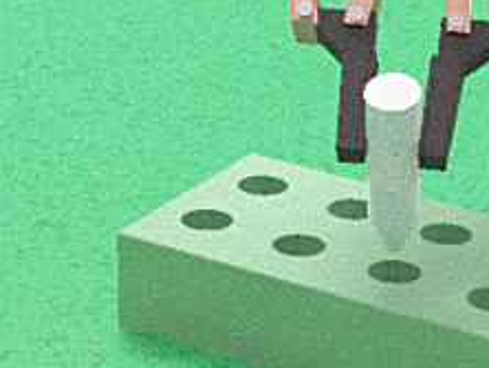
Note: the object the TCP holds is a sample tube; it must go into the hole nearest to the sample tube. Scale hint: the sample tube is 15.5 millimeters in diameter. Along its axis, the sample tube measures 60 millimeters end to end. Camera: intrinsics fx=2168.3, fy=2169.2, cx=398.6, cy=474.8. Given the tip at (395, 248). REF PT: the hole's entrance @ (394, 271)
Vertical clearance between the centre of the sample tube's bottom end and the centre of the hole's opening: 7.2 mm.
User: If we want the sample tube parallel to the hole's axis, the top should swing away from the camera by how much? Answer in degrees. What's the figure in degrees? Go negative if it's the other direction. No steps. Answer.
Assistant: 19.9
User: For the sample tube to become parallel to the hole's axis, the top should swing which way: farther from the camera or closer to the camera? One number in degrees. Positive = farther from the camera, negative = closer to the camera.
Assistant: 19.9
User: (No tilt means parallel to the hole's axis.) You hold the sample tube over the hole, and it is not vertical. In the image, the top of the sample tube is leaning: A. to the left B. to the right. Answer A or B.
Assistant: A
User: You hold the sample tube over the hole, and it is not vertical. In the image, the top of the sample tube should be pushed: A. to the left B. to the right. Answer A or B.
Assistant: B
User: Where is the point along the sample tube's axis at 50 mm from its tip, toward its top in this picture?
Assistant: (393, 120)
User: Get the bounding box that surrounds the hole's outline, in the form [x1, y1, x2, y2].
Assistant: [367, 260, 422, 283]
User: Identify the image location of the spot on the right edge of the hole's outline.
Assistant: (422, 273)
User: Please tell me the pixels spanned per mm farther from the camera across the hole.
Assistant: 1.4
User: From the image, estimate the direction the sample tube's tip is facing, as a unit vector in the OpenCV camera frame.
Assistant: [0.01, 0.64, 0.77]
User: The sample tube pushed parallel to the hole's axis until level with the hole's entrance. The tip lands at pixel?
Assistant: (393, 270)
